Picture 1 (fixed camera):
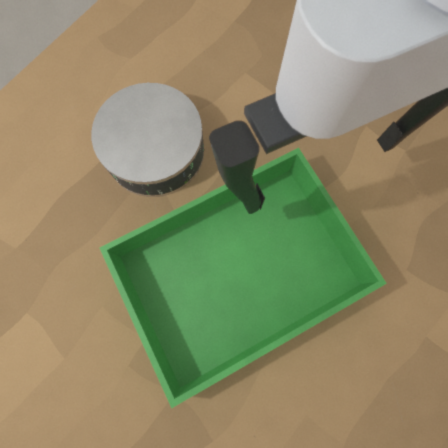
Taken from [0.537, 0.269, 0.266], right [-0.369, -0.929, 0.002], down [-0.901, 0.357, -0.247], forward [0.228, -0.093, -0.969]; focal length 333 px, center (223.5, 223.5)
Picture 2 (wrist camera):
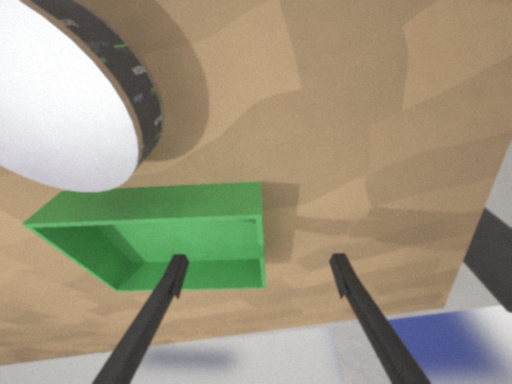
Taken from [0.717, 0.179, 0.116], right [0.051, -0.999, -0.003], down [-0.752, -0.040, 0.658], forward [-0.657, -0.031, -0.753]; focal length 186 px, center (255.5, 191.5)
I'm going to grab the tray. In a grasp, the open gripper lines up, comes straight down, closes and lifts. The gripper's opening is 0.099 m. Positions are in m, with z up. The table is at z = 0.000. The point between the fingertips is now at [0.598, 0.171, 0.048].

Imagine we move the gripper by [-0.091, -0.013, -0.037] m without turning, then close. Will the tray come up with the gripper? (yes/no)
no
